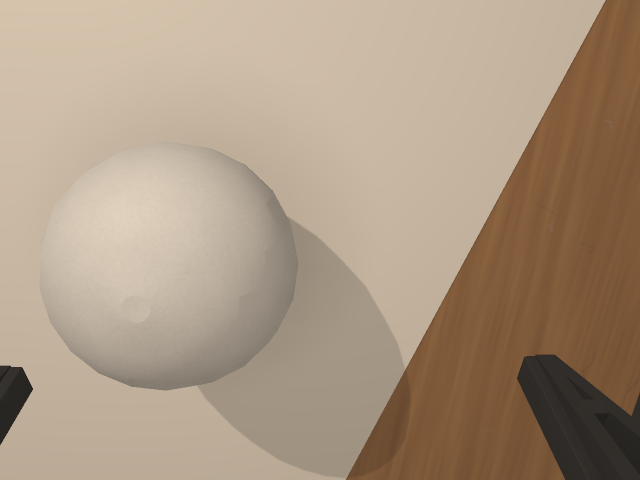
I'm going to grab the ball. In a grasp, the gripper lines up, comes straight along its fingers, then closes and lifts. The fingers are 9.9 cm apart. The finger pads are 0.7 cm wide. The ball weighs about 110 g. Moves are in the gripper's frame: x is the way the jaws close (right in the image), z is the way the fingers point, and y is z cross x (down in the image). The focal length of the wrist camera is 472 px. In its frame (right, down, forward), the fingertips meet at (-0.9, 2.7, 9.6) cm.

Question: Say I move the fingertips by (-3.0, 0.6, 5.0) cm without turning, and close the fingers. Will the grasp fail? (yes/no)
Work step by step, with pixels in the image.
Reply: Open fingertips: (13, 256) and (350, 251)
Their height above the table: 3.6 cm
Way in: clear.
The fingers overlap it by 3.7 cm from their tips.
Width at the pads: 7.1 cm
Once gripped, the pads press on it head-on.
Weight: about 110 g
Center of mass: (177, 264)
The pads can hold that.
Answer: no
